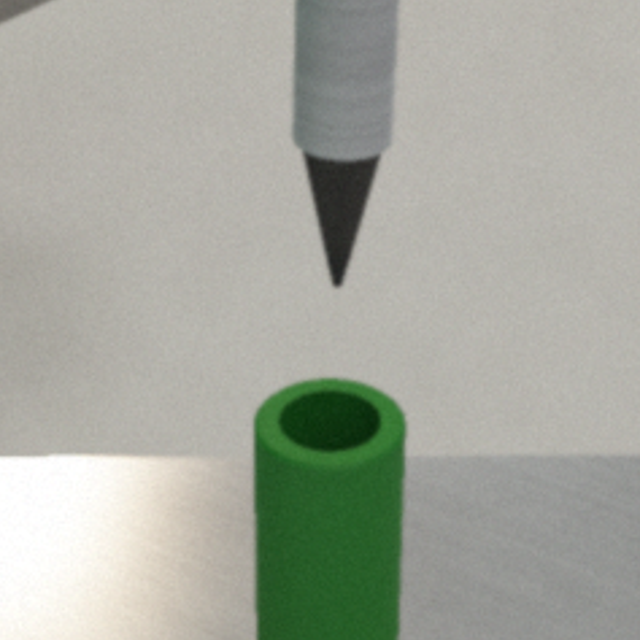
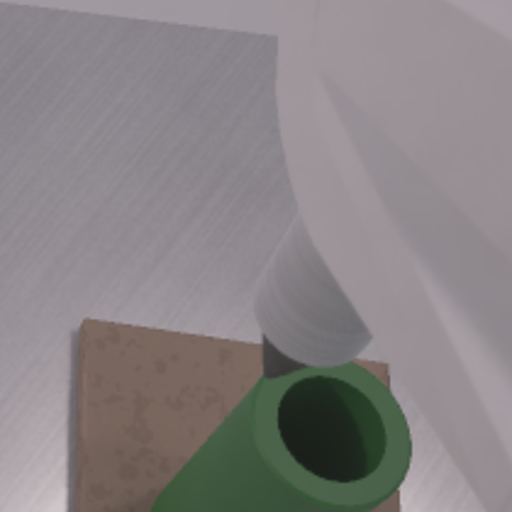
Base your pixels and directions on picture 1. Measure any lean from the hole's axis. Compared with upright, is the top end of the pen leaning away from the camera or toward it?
away
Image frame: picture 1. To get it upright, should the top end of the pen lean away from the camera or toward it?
toward
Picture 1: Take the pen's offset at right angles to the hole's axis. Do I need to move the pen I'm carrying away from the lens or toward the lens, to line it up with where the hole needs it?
I need to move it toward the lens.
